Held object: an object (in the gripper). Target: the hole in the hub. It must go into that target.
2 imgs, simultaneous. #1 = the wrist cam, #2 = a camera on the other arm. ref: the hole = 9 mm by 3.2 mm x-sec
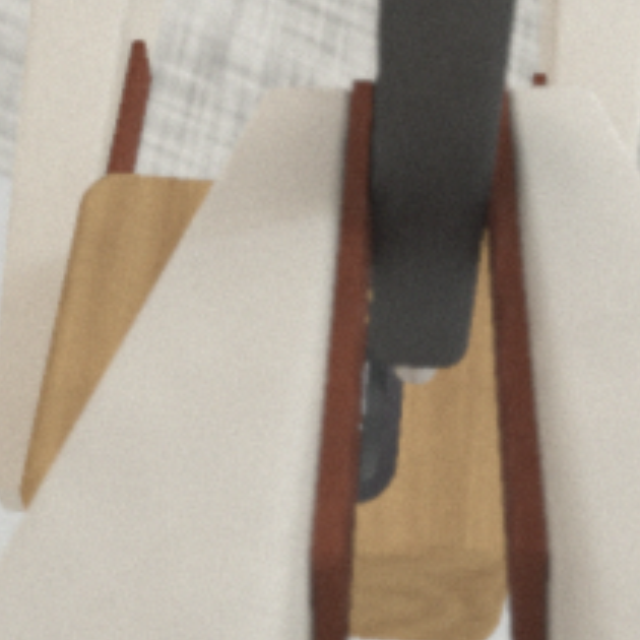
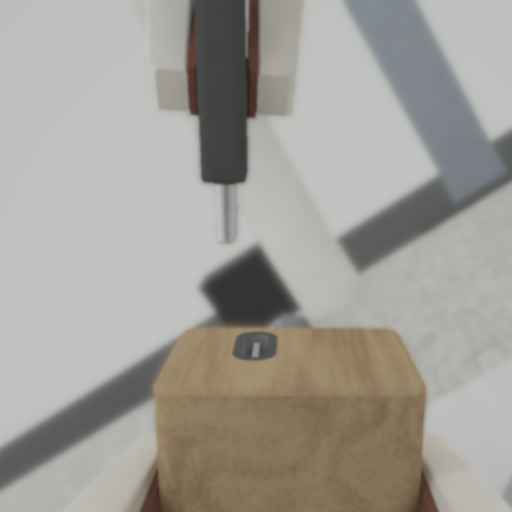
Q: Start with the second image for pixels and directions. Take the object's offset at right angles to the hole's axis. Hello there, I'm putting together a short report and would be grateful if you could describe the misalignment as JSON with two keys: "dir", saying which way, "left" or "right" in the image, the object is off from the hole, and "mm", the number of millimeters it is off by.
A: {"dir": "left", "mm": 3.3}

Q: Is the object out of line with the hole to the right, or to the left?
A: left
